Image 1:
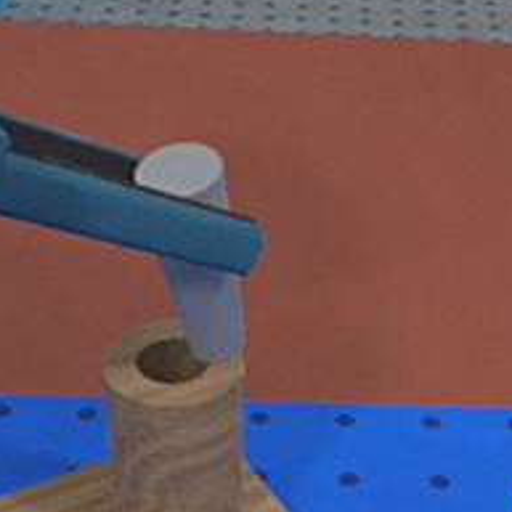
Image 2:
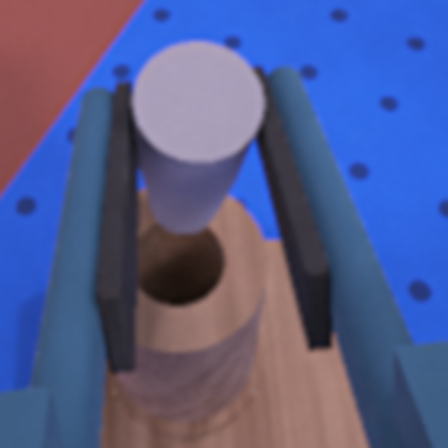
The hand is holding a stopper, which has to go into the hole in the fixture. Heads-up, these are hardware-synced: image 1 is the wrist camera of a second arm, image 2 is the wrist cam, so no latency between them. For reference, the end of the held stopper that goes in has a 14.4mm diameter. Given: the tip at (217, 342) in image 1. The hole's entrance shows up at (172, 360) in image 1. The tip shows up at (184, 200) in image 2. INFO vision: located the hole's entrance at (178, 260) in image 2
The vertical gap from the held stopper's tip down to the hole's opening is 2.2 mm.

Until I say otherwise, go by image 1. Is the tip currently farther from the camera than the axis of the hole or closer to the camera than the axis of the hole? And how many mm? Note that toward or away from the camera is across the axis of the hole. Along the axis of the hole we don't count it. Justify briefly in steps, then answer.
Image 1: tip at (217, 342), hole at (172, 360)
Image 2: tip at (184, 200), hole at (178, 260)
Let g be the gap along the axis, d the offset away from image 1's camera, and s the offset to the right in image 1
s ≈ 9.2 mm
In image 1 it looks 3.4 mm out along the axis: 0.8 g + 0.61 d - 0.02 s = 3.4
In image 2 it looks 1.7 mm across the axis (right is positive): -0.89 d + 0.46 s = 1.7
Solving: g = 2.3 mm, d = 2.8 mm
So: farther, 2.8 mm
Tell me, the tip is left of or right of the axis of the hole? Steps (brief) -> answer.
Tip at (217, 342), hole at (172, 360)
Gap along the axis ≈ 2.2 mm
Pushed straight in, it lands at (217, 351)
Its miss has a component of 45.1 px right
Scale that way ≈ 4.93 px/mm
Offset = 45.1 / 4.93 = 9.1 mm
So: right
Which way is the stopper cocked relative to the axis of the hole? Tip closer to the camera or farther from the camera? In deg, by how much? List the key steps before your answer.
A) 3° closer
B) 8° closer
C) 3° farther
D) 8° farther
If it were straight, the stopper would be seen about 54° from end-on
It's seen about 46° from end-on
Its tail end leans 54 - 46 = 8° closer to the camera, so its tip points farther from the camera
So: D
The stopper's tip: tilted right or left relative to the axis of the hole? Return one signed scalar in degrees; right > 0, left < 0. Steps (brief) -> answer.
Tip at (217, 342)
30 mm back along its center line: (190, 224)
If it were straight, that would be at (216, 209)
The difference has a component of 26.1 px left
At about 5.48 px/mm, that's 26.1 / 5.48 = 4.8 mm
Its tail end leans asin(4.8 / 30) = 9° that way, so its tip points right
So: 9
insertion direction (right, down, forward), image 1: [-0.02, 0.70, 0.71]
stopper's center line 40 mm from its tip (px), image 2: (197, 105)
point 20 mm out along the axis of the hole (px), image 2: (174, 202)
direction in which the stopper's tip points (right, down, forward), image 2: [-0.05, 0.43, 0.90]
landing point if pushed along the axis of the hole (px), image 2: (184, 206)
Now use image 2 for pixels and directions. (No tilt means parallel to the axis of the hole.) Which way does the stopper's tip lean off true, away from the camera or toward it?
Away
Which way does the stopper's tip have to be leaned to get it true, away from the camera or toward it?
Toward
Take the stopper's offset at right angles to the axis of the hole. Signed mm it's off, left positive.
-1.5 mm
